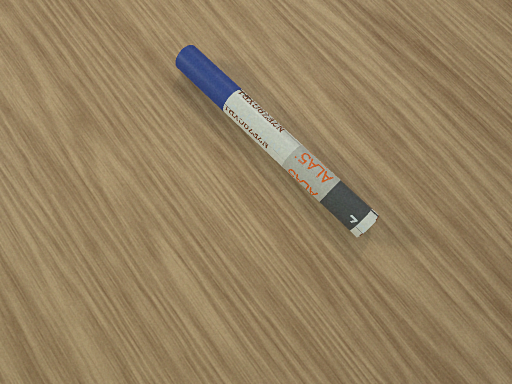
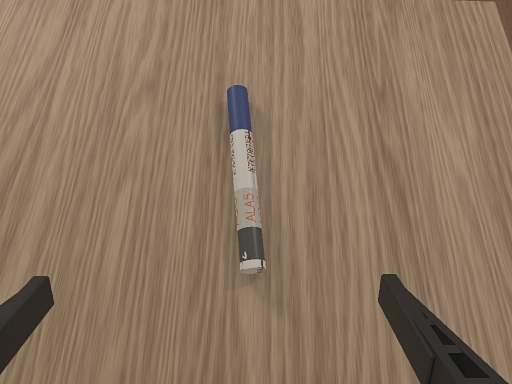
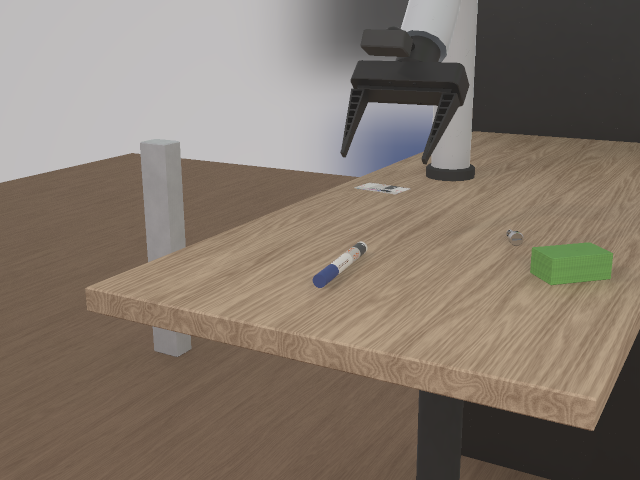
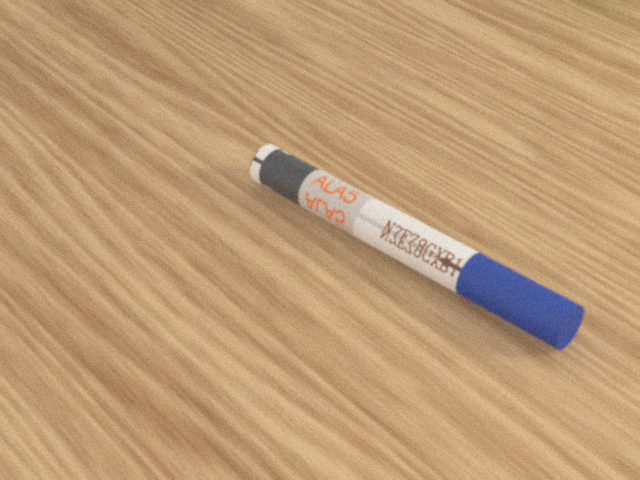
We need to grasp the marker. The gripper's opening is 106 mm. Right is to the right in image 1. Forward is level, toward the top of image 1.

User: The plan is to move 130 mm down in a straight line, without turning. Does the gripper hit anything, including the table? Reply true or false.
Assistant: true
